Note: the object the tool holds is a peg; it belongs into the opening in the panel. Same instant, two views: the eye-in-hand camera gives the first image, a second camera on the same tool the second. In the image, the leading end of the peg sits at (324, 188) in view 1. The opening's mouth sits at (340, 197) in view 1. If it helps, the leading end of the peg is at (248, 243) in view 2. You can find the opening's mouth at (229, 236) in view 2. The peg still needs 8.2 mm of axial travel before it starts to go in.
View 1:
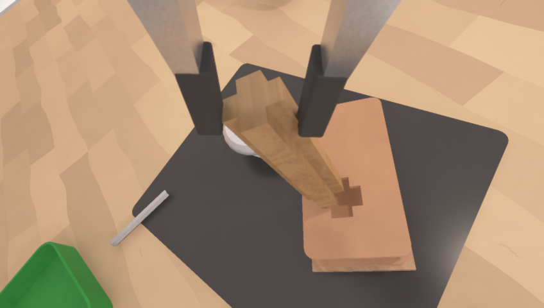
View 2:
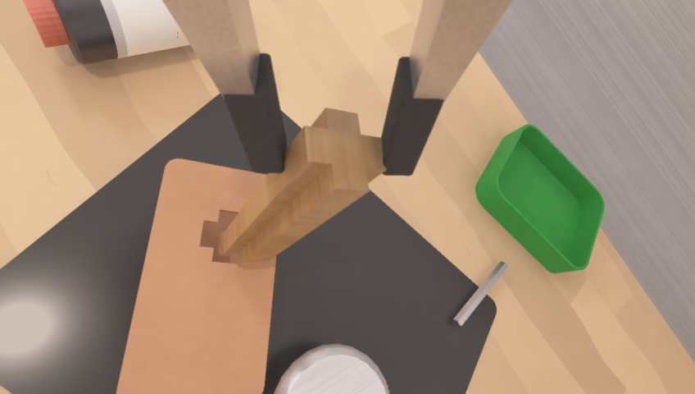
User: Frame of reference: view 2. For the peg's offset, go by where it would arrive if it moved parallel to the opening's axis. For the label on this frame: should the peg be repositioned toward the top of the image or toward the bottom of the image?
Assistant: Top
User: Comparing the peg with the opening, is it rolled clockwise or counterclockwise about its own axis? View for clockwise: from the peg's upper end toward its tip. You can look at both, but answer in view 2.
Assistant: Counterclockwise
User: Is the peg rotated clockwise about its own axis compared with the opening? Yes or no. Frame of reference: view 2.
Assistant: No
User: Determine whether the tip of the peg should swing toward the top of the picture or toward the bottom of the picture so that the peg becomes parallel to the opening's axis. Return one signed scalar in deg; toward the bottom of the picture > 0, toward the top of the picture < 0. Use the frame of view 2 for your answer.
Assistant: -3.5
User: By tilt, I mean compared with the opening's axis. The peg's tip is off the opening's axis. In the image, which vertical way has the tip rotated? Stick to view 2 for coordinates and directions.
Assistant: Down
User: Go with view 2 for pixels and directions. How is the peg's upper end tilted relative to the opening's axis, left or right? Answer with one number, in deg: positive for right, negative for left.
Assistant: 3.7
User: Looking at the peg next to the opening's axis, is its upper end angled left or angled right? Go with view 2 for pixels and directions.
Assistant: Right
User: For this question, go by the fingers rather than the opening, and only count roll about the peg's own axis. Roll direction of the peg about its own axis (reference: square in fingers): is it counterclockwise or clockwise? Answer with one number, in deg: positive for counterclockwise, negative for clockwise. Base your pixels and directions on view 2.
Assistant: 7.9
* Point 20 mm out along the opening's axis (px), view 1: (335, 186)
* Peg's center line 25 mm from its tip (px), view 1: (313, 175)
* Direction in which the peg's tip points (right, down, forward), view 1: [0.41, 0.41, 0.82]
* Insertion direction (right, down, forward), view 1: [0.35, 0.47, 0.81]
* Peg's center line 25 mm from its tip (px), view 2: (262, 230)
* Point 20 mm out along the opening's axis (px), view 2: (235, 227)
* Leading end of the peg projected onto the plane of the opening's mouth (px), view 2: (245, 246)
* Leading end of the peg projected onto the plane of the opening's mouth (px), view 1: (326, 192)
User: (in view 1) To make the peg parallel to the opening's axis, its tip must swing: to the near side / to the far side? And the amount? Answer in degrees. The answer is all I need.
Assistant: Near side, 2.2°
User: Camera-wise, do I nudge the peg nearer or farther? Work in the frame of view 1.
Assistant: nearer
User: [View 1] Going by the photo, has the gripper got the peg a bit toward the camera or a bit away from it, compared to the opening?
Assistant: A bit away from the camera, 7 mm.
